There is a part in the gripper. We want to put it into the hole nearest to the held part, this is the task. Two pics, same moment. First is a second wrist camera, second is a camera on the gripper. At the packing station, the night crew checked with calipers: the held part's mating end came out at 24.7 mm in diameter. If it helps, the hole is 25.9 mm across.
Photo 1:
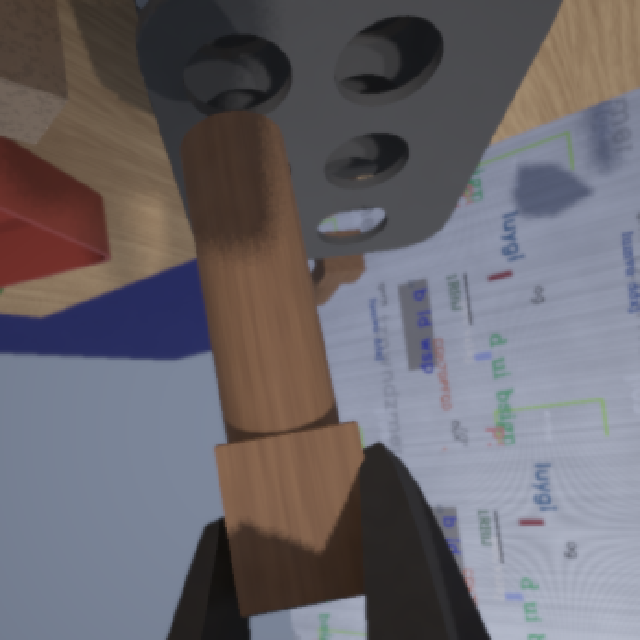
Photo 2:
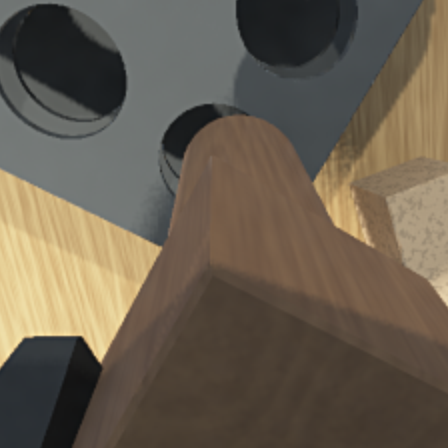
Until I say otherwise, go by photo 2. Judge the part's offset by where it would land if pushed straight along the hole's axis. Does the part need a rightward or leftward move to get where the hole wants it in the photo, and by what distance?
Leftward, 4.6 mm

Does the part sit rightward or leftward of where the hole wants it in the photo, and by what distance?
Rightward, 4.6 mm

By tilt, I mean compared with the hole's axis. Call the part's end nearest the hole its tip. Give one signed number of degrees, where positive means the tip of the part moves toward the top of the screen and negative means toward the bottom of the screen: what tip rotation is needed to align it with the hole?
2

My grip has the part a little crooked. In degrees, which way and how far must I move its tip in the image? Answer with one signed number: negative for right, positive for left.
2°
